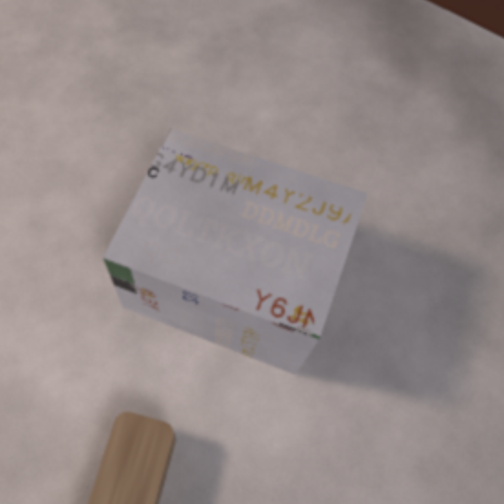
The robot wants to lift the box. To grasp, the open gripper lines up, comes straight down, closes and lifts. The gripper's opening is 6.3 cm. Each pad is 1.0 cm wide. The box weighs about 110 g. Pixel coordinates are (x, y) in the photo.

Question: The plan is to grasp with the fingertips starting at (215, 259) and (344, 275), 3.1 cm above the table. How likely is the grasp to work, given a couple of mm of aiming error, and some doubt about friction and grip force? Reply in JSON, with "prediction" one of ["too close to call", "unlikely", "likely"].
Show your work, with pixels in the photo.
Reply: Way in: a finger hits the box at (213, 221).
Answer: {"prediction": "unlikely"}
